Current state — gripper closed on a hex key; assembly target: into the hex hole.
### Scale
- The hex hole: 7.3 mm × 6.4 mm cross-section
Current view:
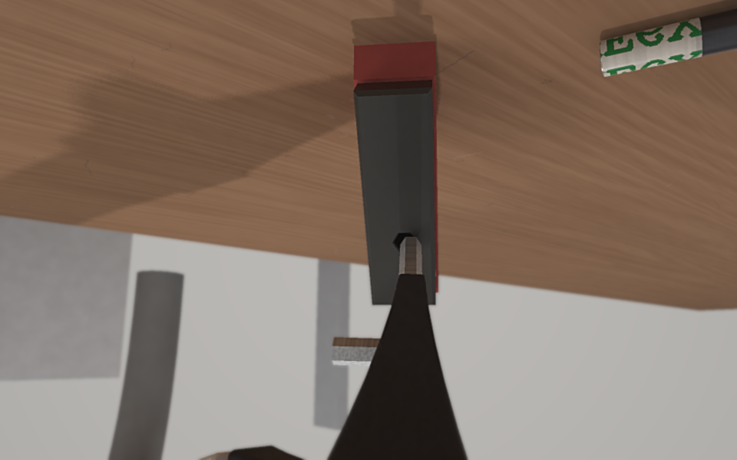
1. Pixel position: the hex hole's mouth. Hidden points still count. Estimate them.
(404, 242)

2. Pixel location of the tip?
(410, 244)

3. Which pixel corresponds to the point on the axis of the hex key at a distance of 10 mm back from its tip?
(410, 260)

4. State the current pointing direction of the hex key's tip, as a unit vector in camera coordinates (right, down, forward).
[0.06, -0.50, 0.86]

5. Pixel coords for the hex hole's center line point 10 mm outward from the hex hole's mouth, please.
(403, 257)

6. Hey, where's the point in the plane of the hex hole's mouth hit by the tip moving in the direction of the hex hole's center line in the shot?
(411, 242)

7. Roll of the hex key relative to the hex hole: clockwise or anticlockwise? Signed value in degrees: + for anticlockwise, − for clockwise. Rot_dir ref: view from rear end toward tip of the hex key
-3

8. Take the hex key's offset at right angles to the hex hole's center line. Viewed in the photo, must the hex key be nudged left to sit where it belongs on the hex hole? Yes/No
Yes

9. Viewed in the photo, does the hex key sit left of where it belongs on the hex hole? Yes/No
No

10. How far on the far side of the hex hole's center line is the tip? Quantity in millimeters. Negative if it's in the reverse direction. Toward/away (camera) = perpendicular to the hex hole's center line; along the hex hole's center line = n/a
0
